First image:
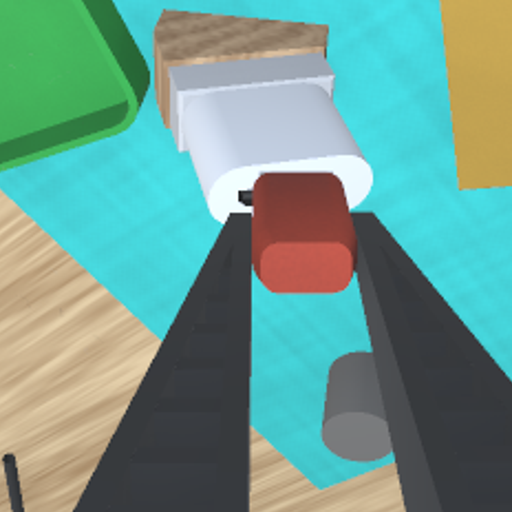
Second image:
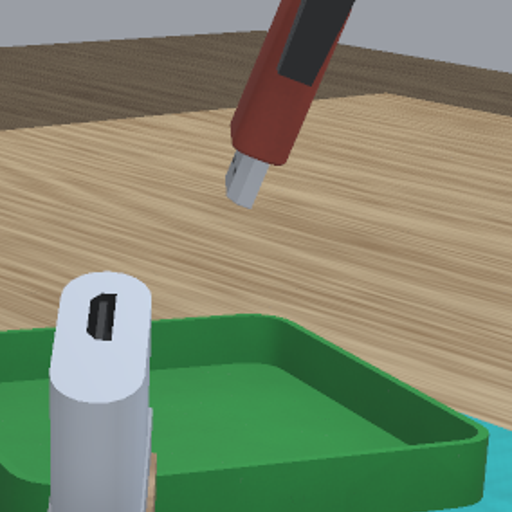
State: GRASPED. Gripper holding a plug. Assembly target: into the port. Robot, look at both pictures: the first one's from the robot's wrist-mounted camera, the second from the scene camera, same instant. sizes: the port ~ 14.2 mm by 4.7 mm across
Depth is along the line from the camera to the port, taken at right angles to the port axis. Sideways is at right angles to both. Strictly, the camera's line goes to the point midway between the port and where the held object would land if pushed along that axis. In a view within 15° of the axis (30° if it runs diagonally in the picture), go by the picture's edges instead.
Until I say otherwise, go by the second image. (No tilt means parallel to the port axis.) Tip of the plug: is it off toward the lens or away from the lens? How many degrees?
Toward the lens, 14°
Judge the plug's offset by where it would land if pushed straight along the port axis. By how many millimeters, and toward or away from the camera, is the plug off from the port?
1.8 mm away from the camera.
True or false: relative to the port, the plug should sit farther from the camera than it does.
False
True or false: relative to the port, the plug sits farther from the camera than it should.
True
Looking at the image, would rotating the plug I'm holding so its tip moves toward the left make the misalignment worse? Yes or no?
Yes
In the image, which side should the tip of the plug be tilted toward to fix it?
Right
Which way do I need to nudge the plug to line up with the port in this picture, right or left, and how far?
Left, 23.4 mm
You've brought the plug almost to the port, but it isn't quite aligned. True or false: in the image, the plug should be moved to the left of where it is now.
True
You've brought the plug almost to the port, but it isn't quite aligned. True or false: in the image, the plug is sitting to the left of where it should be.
False
